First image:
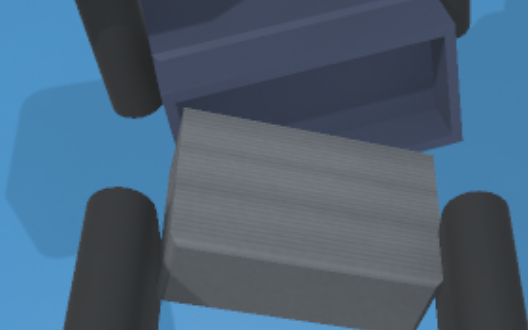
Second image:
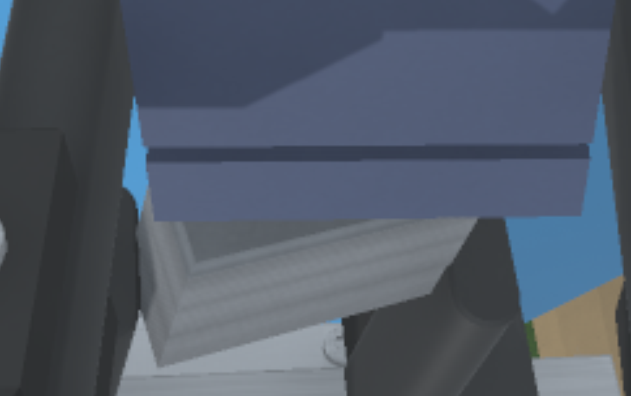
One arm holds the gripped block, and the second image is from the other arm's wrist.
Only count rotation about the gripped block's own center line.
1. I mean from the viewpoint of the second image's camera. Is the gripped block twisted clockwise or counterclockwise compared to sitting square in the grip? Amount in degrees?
counterclockwise, 14 deg
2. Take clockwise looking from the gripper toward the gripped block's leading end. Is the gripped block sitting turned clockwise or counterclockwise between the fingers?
clockwise
